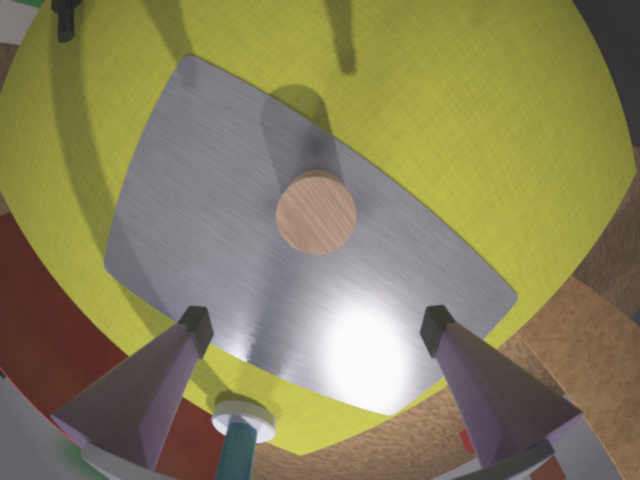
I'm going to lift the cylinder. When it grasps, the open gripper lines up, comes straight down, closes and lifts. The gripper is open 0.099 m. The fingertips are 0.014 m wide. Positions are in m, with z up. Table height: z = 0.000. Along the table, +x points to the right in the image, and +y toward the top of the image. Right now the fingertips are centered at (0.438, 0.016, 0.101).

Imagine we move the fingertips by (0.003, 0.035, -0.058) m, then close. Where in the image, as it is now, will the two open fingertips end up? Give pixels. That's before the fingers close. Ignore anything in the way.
(239, 215) and (400, 215)

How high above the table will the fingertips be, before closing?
0.043 m

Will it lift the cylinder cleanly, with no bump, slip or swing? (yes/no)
yes

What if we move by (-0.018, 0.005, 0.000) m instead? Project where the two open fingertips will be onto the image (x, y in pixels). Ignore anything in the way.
(176, 309) and (387, 314)

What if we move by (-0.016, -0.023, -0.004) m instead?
(197, 347) and (382, 352)

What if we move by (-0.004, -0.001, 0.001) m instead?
(204, 323) and (414, 324)

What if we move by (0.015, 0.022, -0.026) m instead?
(249, 256) and (438, 255)
